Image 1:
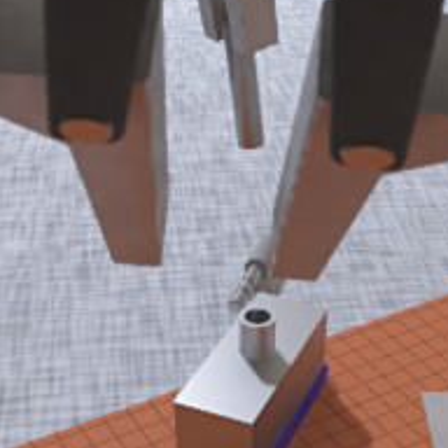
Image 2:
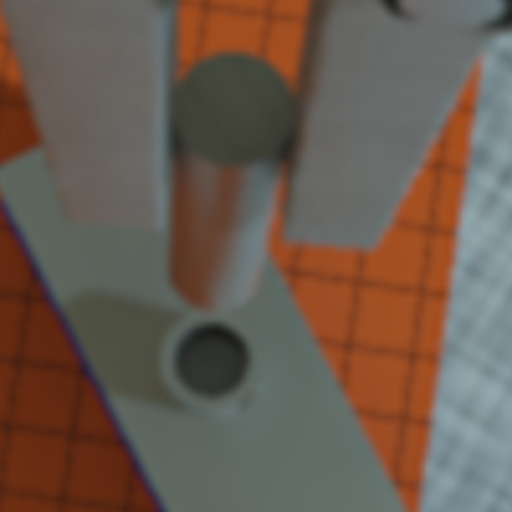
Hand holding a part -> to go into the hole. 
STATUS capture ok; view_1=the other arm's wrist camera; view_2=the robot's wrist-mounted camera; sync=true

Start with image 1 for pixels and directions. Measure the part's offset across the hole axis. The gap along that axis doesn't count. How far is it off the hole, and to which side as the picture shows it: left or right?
2.2 mm to the left
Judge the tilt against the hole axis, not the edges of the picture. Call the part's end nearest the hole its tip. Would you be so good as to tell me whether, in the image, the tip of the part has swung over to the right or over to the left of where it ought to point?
It has swung 6.4° over to the right.
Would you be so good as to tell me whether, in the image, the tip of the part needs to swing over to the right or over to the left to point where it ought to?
It needs to swing 6.4° over to the left.
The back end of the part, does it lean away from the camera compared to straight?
No
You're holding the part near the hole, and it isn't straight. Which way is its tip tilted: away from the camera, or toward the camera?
away
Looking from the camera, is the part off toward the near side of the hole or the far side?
Near side
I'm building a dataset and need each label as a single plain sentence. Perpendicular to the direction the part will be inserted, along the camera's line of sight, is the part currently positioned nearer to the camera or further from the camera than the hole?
It is positioned nearer to the camera.
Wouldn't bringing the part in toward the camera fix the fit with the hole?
No
